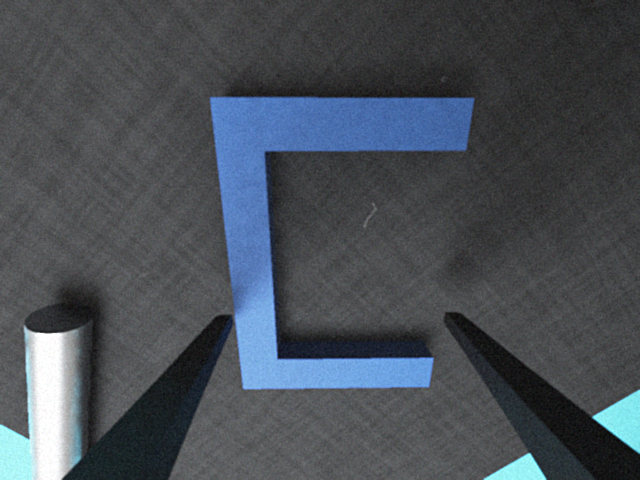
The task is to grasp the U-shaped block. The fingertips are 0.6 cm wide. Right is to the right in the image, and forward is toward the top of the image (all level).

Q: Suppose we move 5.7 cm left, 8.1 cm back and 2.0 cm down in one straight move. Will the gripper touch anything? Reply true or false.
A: true

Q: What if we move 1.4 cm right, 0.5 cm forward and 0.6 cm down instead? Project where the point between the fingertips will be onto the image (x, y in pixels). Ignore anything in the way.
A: [366, 301]
